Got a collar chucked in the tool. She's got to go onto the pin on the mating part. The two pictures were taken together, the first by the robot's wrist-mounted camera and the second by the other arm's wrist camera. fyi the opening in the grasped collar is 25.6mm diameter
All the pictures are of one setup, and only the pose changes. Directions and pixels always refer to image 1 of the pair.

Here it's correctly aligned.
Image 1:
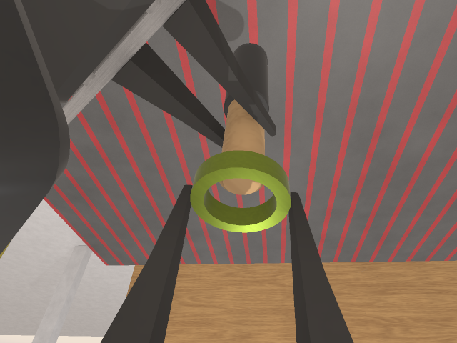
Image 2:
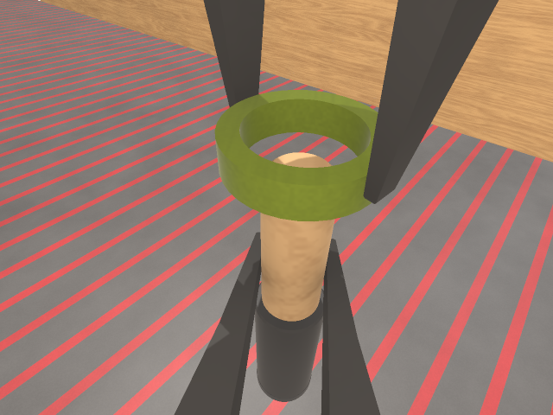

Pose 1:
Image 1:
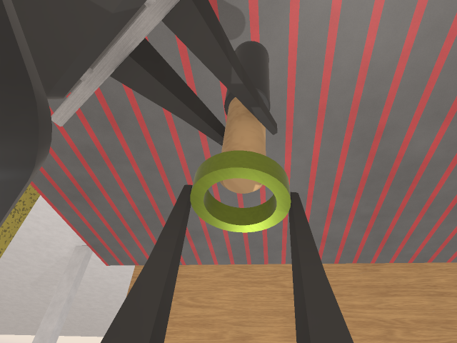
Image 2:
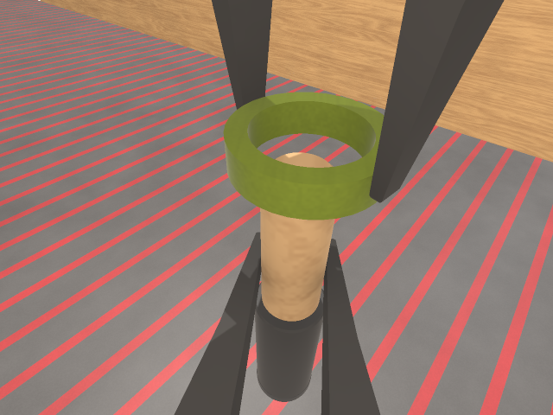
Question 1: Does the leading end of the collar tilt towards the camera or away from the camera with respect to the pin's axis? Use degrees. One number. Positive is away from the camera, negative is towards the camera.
0
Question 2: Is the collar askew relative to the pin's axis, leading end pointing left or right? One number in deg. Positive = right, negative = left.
0
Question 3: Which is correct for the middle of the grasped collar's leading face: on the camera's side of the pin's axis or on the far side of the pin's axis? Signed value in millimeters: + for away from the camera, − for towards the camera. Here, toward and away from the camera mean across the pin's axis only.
1.9
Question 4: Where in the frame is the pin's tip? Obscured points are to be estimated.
[241, 181]

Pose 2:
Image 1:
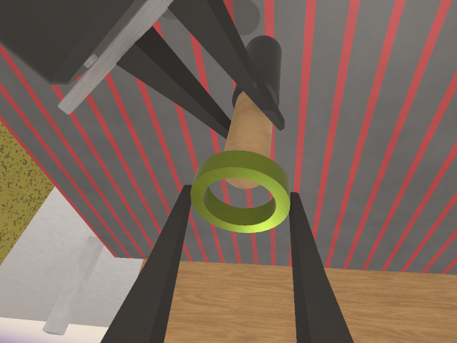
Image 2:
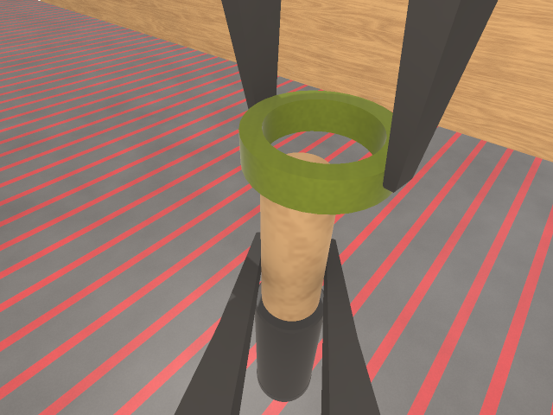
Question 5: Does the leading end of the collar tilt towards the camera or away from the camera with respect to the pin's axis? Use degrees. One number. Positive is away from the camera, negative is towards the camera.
0
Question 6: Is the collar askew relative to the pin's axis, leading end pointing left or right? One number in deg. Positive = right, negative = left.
0
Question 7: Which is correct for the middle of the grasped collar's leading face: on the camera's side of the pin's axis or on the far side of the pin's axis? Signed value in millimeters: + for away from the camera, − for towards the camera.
5.5
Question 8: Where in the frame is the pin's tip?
[243, 175]
